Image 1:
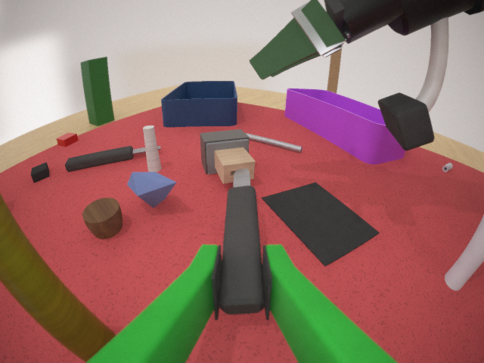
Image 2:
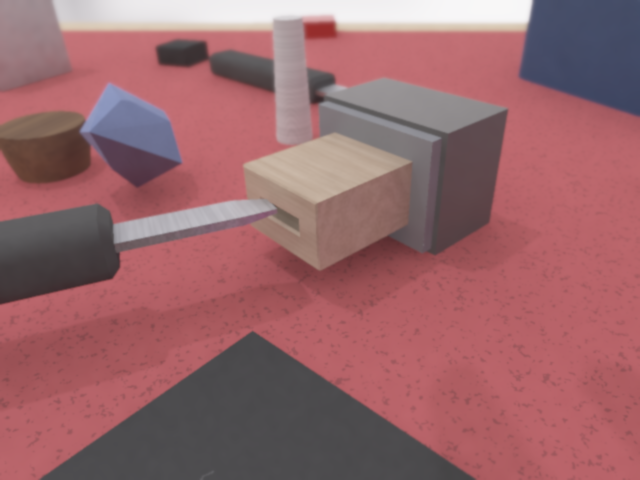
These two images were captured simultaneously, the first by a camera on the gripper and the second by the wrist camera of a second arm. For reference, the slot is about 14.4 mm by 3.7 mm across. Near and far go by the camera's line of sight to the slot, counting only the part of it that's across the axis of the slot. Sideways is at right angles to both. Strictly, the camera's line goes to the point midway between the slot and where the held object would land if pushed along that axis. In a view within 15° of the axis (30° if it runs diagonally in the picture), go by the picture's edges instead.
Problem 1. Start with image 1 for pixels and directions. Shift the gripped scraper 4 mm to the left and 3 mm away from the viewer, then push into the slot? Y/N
No. Tilt the gripped scraper's back end 16° to the right and 10° away from the viewer, pivoting on its tip. Turn it 10° clockwise, as seen from its back end. Then make that move, and guide it straight in.
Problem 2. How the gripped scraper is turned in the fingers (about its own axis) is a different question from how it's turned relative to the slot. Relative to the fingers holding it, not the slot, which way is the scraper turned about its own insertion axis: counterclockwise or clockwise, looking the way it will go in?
Counterclockwise
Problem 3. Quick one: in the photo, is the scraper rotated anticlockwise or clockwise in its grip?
It's rotated anticlockwise in its grip.
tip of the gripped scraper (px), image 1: (242, 169)
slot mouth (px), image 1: (239, 172)
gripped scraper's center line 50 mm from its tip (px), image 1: (242, 205)
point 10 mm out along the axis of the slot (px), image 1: (243, 178)
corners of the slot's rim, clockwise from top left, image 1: (231, 171), (247, 169), (247, 173), (231, 175)
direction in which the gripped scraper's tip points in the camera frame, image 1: [0.00, -0.52, 0.86]
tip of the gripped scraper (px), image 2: (271, 205)
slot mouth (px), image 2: (279, 216)
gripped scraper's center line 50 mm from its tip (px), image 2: (37, 253)
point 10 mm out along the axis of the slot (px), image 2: (244, 230)
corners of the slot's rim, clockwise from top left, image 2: (261, 199), (297, 220), (298, 233), (262, 212)
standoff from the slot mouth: 3 mm
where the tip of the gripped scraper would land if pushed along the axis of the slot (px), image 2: (281, 201)
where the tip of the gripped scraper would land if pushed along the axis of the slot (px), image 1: (240, 167)
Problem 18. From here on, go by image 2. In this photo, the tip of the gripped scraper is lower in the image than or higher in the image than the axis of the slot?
higher
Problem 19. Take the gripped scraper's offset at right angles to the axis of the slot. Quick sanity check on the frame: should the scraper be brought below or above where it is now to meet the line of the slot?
Below
